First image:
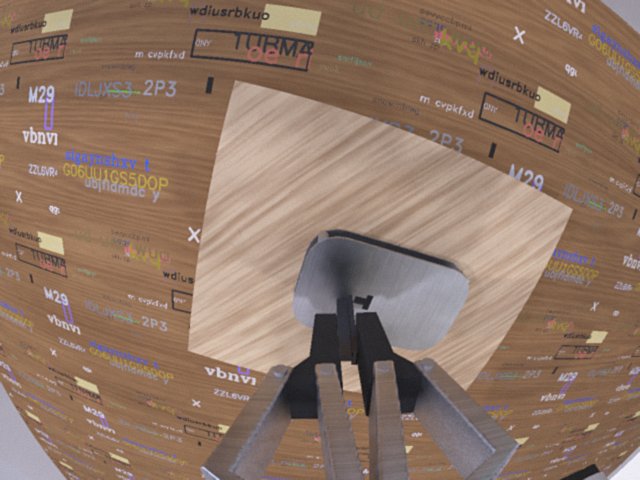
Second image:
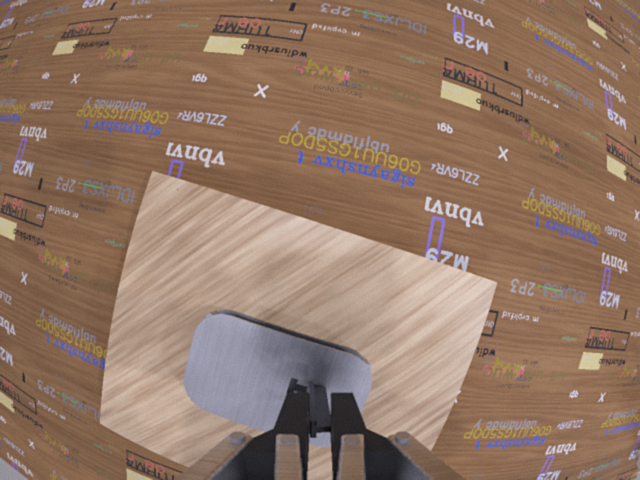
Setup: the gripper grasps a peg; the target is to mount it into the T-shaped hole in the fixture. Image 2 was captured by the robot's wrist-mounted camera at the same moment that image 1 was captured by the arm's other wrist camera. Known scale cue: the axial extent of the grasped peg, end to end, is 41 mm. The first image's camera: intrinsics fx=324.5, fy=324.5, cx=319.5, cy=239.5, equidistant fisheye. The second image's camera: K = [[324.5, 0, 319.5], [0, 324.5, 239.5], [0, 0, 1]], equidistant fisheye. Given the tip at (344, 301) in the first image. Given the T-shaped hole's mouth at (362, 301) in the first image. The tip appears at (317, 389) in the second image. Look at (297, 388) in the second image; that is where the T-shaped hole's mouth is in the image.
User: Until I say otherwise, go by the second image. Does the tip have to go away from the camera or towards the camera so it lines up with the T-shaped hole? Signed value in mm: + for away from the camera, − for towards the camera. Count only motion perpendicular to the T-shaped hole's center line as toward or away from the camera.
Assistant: -0.3
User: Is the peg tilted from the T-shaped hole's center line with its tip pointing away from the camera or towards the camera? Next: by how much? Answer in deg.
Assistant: Away, 3°
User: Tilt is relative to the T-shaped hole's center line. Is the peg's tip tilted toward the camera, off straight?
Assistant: No.
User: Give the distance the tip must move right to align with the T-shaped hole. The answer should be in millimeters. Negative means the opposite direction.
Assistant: -9.4
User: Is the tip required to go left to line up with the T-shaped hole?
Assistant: Yes
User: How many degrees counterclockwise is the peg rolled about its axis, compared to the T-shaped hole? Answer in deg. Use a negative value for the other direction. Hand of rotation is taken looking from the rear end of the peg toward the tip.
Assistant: 18
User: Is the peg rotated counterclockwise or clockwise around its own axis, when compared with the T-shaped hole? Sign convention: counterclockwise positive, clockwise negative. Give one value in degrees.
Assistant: 18
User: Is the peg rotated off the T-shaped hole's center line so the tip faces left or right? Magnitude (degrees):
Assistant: Left, 1°
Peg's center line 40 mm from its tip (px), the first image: (347, 358)
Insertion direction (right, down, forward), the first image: [0.01, -0.38, 0.92]
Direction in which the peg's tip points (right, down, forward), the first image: [0.03, -0.42, 0.91]
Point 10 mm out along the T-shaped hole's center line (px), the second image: (296, 396)
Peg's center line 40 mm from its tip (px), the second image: (321, 428)
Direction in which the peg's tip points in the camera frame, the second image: [-0.04, 0.08, 1.00]
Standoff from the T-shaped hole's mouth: 0.3 mm
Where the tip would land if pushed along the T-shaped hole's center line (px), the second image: (317, 389)
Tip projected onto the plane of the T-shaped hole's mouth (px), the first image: (344, 300)
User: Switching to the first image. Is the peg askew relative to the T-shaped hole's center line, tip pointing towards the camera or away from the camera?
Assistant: Towards
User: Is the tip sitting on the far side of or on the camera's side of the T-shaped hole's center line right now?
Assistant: Camera's side
